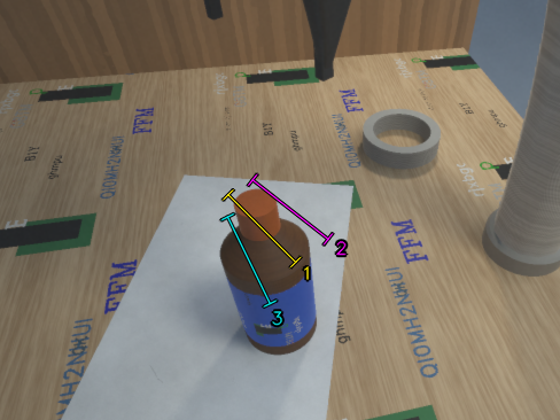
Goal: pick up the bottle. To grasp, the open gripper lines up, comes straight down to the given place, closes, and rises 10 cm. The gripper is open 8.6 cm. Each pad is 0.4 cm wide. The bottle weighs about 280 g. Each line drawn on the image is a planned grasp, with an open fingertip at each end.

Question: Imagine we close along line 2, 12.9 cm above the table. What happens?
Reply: The fingers miss it, and close on air.
